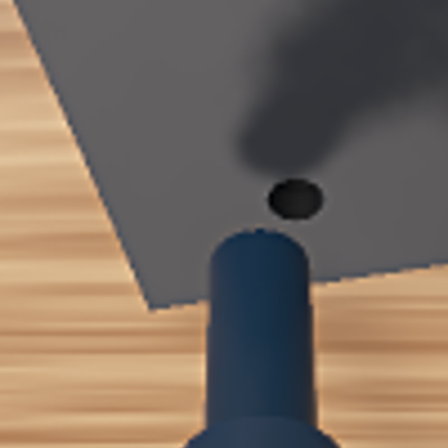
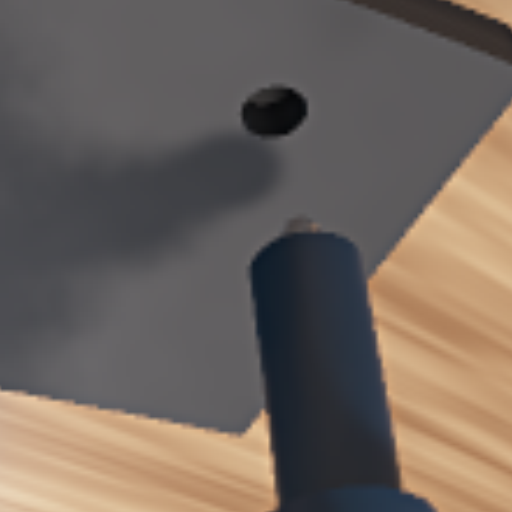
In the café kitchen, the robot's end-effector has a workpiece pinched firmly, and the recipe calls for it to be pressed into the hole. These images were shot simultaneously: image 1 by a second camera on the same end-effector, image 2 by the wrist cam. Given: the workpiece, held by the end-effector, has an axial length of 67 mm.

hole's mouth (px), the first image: (295, 200)
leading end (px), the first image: (258, 236)
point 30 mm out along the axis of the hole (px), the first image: (305, 400)
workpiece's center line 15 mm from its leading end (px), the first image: (260, 330)
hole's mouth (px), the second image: (274, 112)
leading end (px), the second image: (299, 226)
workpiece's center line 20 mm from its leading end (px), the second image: (325, 395)
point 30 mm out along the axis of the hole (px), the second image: (331, 340)
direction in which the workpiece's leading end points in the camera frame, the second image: [-0.03, -0.89, 0.46]
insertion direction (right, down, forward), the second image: [-0.08, -0.85, 0.52]
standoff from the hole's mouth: 10.3 mm
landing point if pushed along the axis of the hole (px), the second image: (281, 156)
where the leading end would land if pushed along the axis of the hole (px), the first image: (256, 174)
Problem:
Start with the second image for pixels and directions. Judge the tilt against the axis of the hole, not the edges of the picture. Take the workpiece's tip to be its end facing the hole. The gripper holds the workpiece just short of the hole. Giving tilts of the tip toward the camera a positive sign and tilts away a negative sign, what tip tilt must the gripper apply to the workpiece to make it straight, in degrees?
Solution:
-3°
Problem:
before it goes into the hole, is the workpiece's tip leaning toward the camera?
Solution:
yes
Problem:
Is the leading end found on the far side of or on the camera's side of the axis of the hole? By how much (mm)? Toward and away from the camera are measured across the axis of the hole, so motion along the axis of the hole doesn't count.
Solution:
6.1 mm to the far side
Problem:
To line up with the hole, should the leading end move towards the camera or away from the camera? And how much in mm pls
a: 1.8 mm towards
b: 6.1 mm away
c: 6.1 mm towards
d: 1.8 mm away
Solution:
c
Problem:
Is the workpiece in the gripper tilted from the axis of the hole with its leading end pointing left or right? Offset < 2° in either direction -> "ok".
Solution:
right
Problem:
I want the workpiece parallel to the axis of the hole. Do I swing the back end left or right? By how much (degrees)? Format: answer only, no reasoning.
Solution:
4° right
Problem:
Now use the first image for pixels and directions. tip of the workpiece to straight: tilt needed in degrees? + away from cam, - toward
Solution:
-5°
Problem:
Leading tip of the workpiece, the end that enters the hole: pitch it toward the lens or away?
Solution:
Toward the lens
